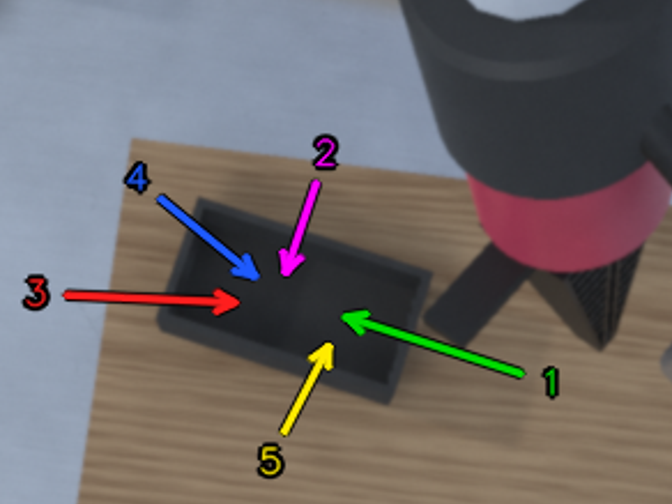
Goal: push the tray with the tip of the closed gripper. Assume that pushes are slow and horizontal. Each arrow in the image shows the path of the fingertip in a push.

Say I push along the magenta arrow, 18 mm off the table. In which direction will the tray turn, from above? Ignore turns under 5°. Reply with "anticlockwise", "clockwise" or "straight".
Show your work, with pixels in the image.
The push goes from (316, 183) to (286, 272).
In the image, it goes mostly down.
The center of mass is at (294, 304).
The push's line passes left of the center of mass.
Pushing down, left of the center of mass, turns it counterclockwise.
Answer: anticlockwise
